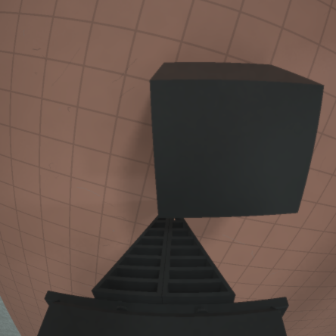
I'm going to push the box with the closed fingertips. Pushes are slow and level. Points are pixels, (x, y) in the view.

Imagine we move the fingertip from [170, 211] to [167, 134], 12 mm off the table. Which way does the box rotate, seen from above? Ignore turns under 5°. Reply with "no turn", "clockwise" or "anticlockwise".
clockwise

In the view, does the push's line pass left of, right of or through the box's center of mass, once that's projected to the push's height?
Left of it

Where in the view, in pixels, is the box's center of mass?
[225, 128]
